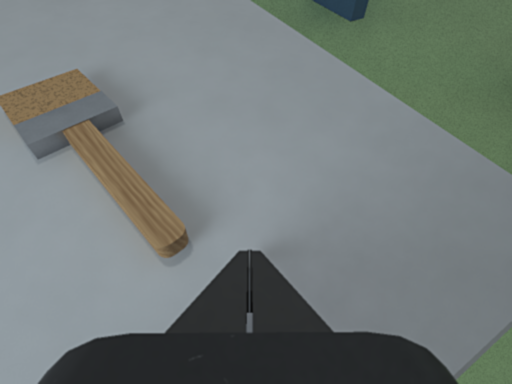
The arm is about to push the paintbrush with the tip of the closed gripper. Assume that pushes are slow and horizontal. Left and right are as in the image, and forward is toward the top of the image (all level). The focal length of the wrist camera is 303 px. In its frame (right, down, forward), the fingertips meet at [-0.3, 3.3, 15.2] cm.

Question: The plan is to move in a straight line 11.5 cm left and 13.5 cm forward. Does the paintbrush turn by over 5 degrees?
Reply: Yes.
